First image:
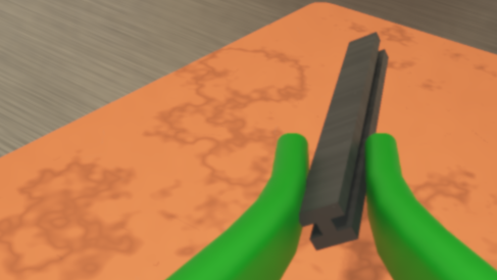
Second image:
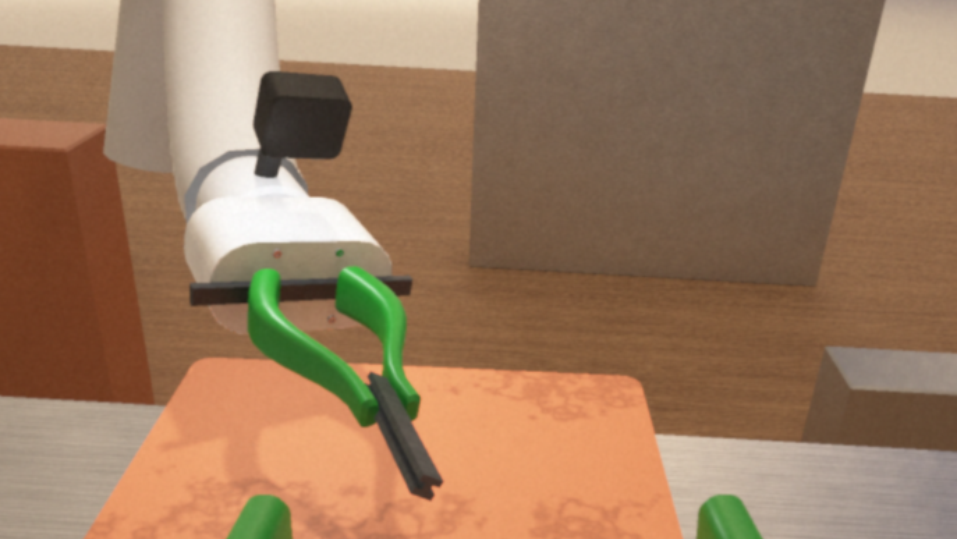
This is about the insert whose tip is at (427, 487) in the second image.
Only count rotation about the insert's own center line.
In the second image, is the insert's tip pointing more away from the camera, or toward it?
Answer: Toward
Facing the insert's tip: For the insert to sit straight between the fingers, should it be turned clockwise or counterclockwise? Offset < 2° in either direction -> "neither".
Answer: Counterclockwise
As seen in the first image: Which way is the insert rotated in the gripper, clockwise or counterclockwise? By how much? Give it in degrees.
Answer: Counterclockwise, 26°
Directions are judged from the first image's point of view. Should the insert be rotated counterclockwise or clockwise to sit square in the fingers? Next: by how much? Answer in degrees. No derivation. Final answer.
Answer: Clockwise, 26°
